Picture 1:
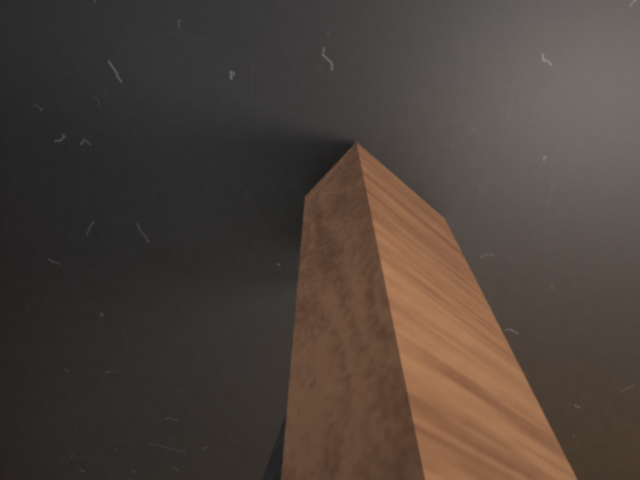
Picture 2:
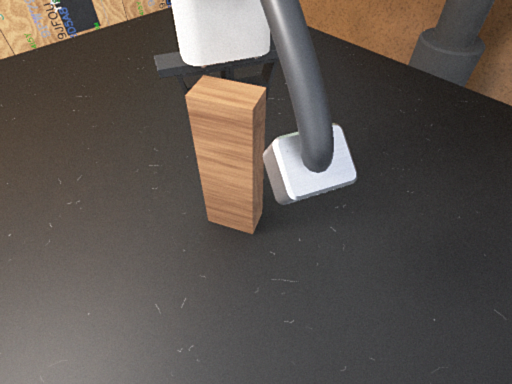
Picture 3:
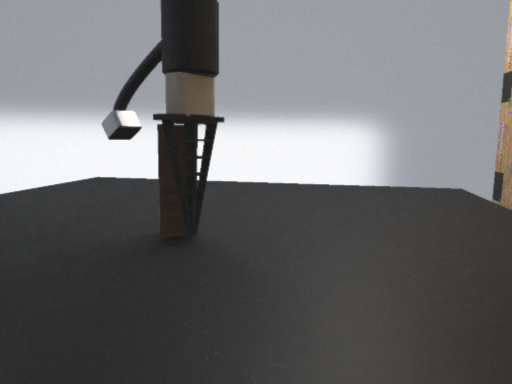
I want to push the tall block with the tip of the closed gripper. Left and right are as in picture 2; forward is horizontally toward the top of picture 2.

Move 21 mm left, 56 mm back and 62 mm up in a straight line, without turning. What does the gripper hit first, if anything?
The tall block
